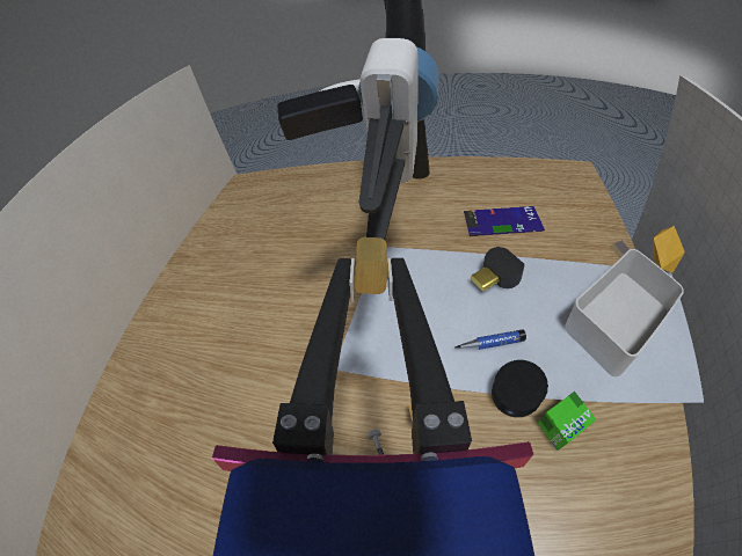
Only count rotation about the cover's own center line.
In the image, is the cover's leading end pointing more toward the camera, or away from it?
away
